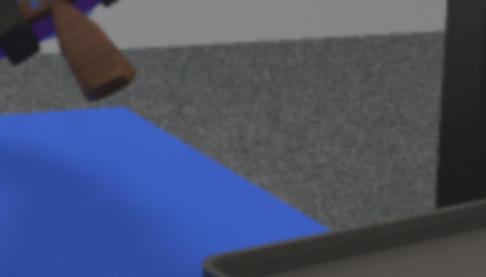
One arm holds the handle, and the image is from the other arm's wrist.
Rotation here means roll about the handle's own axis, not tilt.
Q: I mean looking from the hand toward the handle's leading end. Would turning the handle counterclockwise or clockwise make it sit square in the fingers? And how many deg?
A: 5 degrees clockwise
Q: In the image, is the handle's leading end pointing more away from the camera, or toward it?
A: Toward
